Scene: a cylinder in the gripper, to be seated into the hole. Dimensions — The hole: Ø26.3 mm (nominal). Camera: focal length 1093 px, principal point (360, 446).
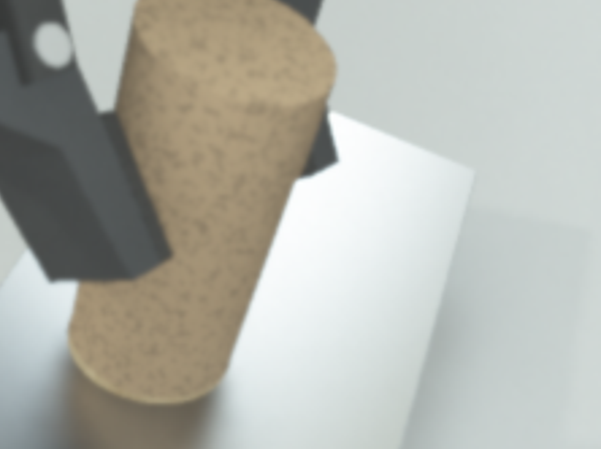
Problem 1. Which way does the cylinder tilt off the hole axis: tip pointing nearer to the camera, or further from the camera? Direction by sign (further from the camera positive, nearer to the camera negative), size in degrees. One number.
-1

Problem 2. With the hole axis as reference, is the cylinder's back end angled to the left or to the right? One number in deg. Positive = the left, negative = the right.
-3

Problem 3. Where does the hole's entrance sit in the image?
(151, 340)

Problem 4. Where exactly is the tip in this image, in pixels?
(152, 336)

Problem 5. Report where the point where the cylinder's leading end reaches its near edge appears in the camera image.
(140, 395)

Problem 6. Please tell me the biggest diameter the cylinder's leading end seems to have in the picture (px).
166 px

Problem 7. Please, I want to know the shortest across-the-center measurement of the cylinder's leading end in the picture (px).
115 px

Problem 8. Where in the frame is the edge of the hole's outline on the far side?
(162, 284)

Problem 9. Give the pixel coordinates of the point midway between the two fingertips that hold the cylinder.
(200, 220)

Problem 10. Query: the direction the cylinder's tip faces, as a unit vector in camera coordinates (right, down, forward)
[-0.33, 0.61, 0.72]

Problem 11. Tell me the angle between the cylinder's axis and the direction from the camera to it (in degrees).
45°

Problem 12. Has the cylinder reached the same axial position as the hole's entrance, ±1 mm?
yes

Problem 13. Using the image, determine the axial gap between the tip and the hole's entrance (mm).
0.9 mm
